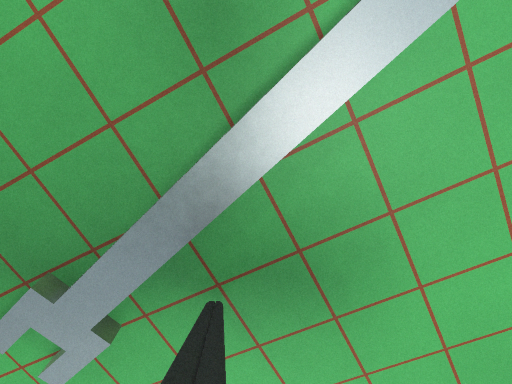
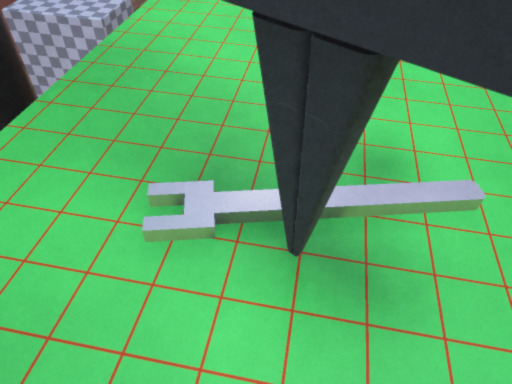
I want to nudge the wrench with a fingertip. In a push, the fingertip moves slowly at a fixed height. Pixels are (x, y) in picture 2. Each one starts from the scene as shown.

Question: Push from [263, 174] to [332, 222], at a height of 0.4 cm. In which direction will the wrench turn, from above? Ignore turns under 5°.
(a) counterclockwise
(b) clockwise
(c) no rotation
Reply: c

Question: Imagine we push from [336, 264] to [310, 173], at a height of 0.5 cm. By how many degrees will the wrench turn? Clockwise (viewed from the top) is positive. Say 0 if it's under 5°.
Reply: -23

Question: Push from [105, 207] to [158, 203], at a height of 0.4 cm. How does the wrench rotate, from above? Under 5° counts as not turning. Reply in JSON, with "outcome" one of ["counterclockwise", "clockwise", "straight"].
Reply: {"outcome": "straight"}
